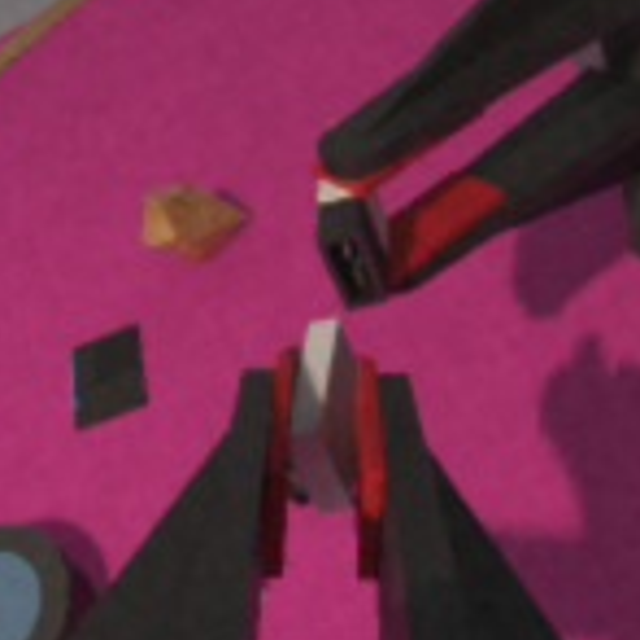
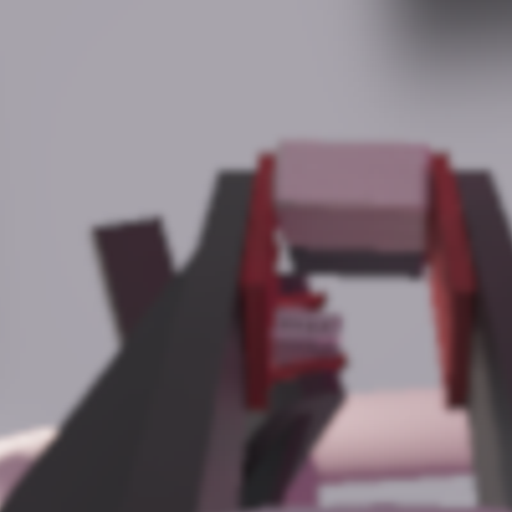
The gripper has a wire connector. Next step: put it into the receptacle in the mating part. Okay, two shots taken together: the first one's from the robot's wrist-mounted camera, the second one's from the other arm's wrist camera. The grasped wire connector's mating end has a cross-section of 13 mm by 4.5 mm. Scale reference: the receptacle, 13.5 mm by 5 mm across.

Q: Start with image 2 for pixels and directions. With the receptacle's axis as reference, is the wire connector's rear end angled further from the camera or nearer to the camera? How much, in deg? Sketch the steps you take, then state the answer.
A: Leading end at [298, 324]
20 mm back along its center line: [296, 352]
If it were straight, that would be at [307, 358]
The difference has a component of 8.4 px further from the camera
At about 5.89 px/mm, that's 8.4 / 5.89 = 1.4 mm
Its rear end leans asin(1.4 / 20) = 4° that way, so its leading end points nearer to the camera
Final answer: Further, 4°
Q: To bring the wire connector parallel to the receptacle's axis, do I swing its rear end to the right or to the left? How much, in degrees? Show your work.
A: Leading end at [298, 324]
20 mm back along its center line: [296, 352]
If it were straight, that would be at [307, 358]
The difference has a component of 10.0 px to the left
At about 6.12 px/mm, that's 10.0 / 6.12 = 1.6 mm
Its rear end leans asin(1.6 / 20) = 5° that way, so its leading end points to the right
Final answer: Right, 5°
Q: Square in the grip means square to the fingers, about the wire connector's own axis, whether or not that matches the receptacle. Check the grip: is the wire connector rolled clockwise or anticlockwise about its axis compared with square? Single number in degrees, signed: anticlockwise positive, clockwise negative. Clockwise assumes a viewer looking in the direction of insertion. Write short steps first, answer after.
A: Across its leading end, its midline runs from [254, 321] to [341, 328]
Square in the fingers, that would run from [256, 337] to [339, 312]
So it's rolled about 21° anticlockwise
Final answer: 21
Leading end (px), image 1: [338, 354]
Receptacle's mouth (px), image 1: [352, 272]
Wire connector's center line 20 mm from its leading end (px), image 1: [321, 454]
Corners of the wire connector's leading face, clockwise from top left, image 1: [308, 322], [338, 316], [367, 384], [338, 389]
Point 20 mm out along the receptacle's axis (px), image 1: [349, 355]
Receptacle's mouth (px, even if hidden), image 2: [358, 247]
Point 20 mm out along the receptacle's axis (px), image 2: [363, 295]
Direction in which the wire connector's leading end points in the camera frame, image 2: [-0.02, -0.33, -0.94]
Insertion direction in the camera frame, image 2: [-0.11, -0.39, -0.92]
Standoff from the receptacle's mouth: 29.8 mm
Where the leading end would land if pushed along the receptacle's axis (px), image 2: [279, 259]
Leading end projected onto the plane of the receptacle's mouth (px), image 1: [344, 225]
